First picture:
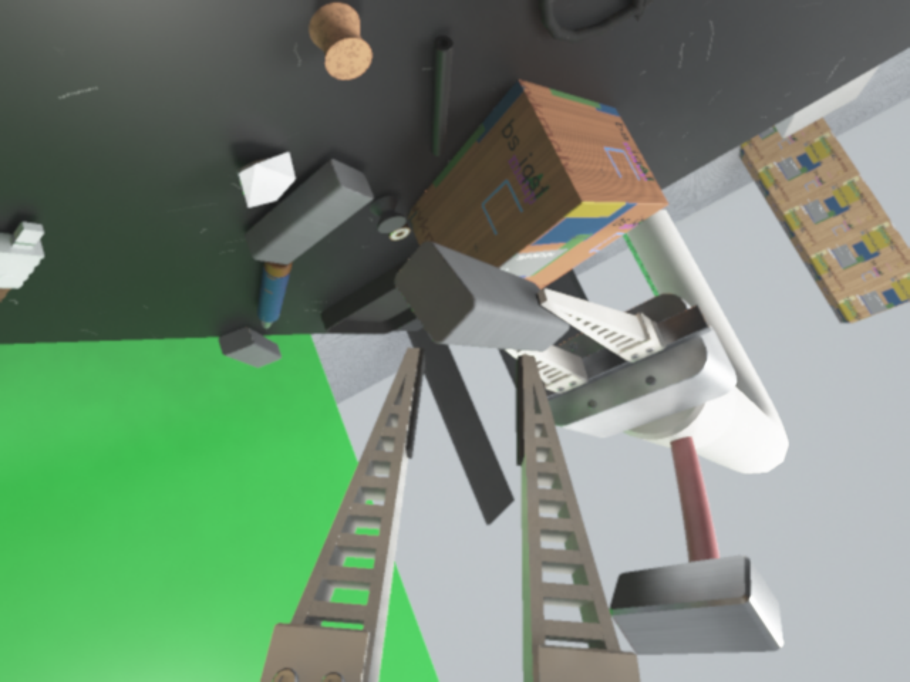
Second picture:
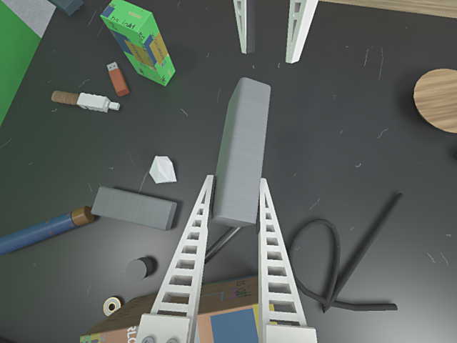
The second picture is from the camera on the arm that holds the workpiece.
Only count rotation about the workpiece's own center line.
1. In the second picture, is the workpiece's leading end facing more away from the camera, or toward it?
away
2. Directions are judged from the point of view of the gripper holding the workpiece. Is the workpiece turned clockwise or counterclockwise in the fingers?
clockwise
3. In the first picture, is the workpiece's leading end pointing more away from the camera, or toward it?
toward
